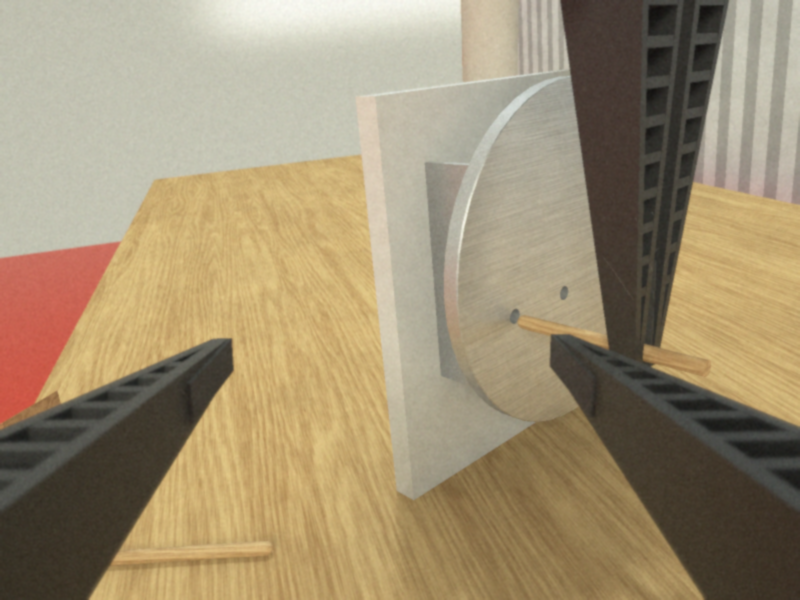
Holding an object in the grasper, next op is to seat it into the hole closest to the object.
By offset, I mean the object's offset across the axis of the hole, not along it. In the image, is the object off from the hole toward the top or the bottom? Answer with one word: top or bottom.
bottom
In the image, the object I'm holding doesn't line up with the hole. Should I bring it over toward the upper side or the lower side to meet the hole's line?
upper
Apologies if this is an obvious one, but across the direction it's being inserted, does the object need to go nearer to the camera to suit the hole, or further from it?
nearer
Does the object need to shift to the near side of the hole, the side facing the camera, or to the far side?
near
